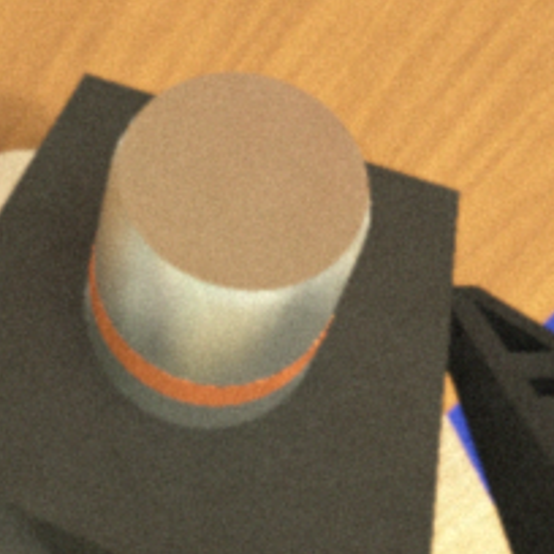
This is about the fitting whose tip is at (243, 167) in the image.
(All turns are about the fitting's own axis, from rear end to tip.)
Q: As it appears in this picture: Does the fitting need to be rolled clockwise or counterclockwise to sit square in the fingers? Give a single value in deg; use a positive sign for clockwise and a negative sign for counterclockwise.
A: -26.3

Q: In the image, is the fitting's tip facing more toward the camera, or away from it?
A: toward

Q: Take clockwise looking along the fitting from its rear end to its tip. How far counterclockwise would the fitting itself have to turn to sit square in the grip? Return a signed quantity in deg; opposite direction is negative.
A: -26.3
